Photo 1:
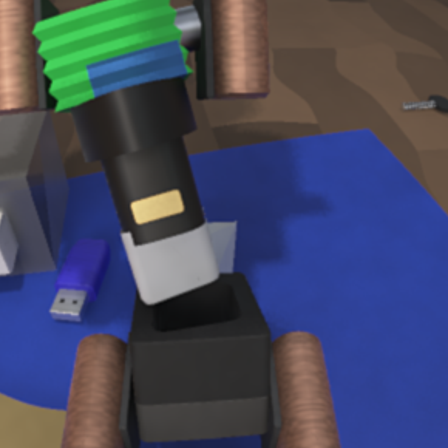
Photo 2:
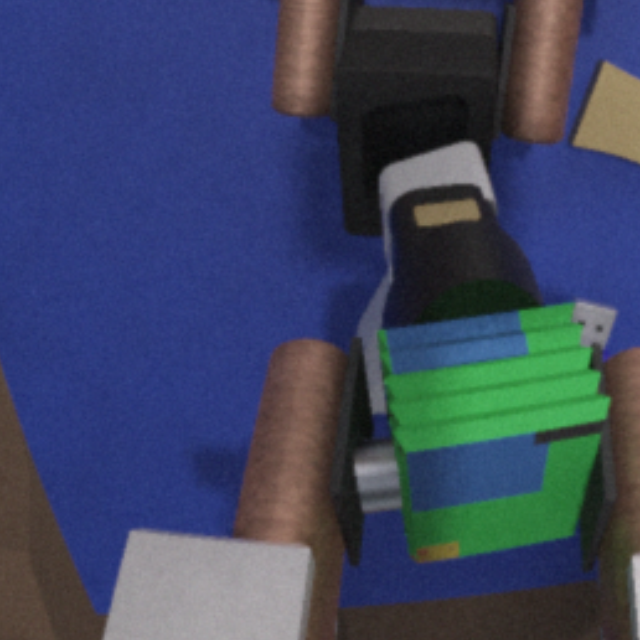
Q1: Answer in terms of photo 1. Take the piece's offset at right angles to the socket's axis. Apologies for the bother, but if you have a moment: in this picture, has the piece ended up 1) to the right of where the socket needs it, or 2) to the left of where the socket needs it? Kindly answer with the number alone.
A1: 2
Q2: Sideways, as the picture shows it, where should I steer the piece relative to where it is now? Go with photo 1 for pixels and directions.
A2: Further right
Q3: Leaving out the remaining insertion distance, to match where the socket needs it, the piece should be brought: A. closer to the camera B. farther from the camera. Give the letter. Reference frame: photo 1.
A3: A
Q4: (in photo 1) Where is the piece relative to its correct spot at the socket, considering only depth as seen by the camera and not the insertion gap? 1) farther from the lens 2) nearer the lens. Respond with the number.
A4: 1
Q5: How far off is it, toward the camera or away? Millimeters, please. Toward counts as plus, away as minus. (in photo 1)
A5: -6.4 mm
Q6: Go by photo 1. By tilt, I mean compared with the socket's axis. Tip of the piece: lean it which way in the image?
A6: Left
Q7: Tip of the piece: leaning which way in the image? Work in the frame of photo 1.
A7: Right
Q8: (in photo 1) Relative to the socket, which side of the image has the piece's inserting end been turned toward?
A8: Right
